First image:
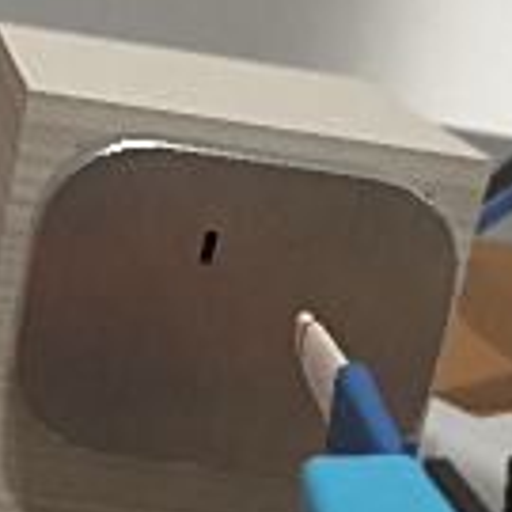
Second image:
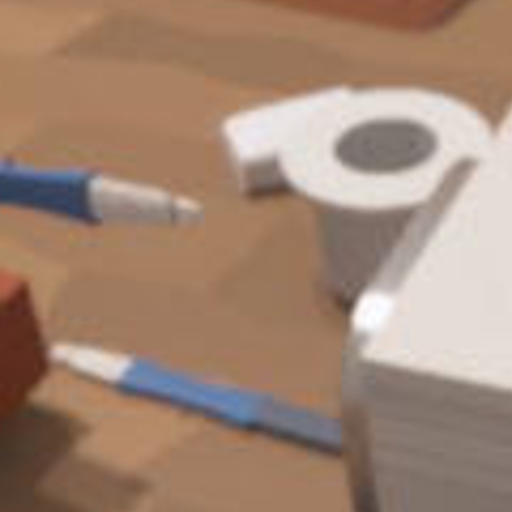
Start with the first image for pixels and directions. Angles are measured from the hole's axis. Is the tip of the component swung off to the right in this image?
Yes.
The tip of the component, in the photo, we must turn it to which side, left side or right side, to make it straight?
left
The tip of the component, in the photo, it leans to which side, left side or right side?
right
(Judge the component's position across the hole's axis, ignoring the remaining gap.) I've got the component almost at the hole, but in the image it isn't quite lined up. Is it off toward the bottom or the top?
top
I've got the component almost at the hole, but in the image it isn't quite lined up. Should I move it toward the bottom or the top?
bottom
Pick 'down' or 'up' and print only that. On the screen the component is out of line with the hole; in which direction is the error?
up
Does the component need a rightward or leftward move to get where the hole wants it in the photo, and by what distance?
Leftward, 1.3 mm
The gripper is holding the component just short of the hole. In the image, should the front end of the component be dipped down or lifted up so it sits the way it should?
down
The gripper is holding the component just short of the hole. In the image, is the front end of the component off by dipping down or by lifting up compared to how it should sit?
up
